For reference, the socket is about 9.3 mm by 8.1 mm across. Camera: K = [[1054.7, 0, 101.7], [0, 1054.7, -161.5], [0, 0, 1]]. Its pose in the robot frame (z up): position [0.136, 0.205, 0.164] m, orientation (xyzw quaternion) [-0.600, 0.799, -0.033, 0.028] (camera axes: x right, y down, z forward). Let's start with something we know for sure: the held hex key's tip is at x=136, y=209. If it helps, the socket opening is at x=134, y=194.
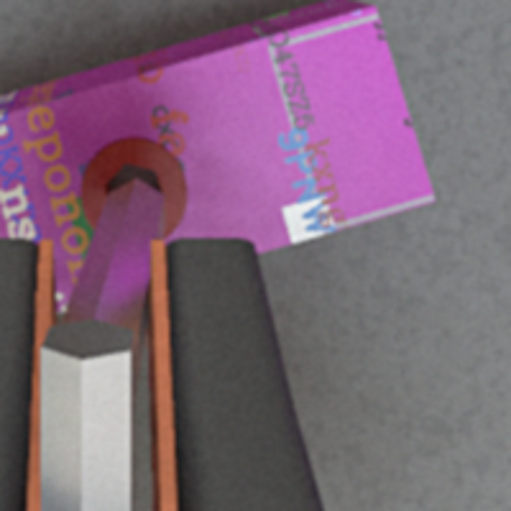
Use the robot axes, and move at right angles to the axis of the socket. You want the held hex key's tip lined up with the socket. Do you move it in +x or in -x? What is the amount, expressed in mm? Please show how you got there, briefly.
Move right ≈ -0.1 mm, along [-0.28, -0.96, 0.00]
Move down in the image ≈ -0.1 mm, along [-0.96, 0.28, 0.00]
x: -0.1 × -0.28 + -0.1 × -0.96 = 0.1 mm
So: +x, 0.1 mm
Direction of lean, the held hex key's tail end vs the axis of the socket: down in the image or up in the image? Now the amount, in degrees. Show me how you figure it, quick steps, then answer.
Tip at x=136, y=209
50 mm back along its center line: x=94, y=368
If it were straight, that would be at x=152, y=353
The difference has a component of 16.3 px down in the image
At about 11.31 px/mm, that's 16.3 / 11.31 = 1.4 mm
Its tail end leans asin(1.4 / 50) = 2° that way, so its tip points up in the image
So: Down, 2°
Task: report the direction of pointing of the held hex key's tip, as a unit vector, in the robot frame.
[0.00, -0.11, -0.99]
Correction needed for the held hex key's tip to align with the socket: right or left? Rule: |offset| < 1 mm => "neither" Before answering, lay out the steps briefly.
Tip at x=136, y=209, socket at x=134, y=194
Gap along the axis ≈ 8.6 mm
Pushed straight in, it lands at x=135, y=194
Its miss has a component of 0.9 px right
Scale that way ≈ 6.8 px/mm
Offset = 0.9 / 6.8 = 0.1 mm
So: neither
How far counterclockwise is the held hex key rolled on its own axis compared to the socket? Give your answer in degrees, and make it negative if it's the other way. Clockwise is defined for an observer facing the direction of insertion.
-16
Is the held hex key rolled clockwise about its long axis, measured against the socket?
Yes
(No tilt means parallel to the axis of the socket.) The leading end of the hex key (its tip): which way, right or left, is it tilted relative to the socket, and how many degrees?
Right, 6°
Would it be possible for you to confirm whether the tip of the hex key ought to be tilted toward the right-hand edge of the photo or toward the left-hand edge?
It ought to be tilted toward the left-hand edge.
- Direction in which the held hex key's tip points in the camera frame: [0.11, 0.06, 0.99]
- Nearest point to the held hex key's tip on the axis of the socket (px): x=135, y=209
